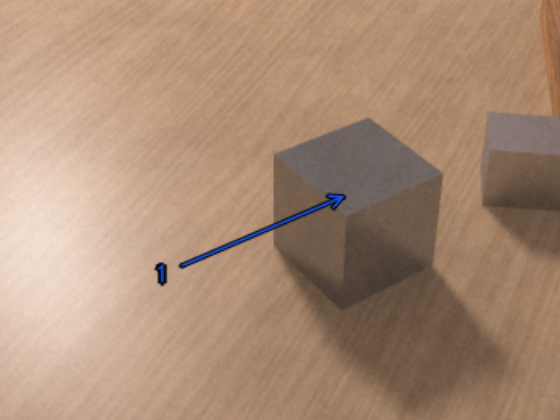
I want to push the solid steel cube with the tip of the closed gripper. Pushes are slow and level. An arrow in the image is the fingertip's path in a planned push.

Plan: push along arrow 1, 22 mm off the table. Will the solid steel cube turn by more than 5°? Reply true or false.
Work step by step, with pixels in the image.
The push goes from [181, 265] to [342, 196].
In the image, it goes mostly right.
The center of mass is at [355, 211].
The push's line passes above the center of mass.
Pushing right, above the center of mass, turns it clockwise.
Answer: true
